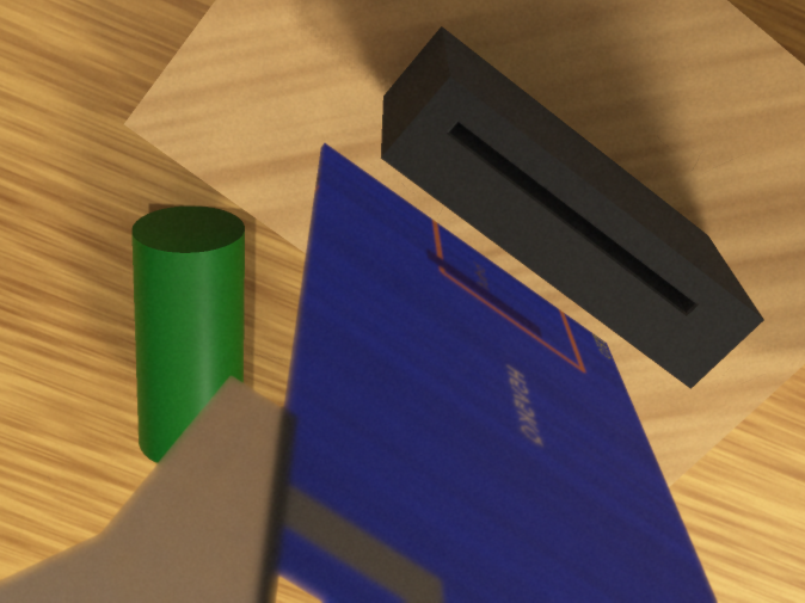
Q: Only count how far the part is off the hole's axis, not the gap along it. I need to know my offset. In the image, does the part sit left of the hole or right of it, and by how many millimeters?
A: Left of it, 17.7 mm

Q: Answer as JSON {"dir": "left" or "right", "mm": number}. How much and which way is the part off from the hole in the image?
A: {"dir": "left", "mm": 17.7}

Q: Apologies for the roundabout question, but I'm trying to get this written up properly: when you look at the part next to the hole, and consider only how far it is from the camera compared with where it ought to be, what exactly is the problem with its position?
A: It's too close to the camera

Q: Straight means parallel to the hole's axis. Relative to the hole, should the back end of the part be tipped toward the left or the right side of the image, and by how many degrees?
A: Toward the left side, 2 degrees
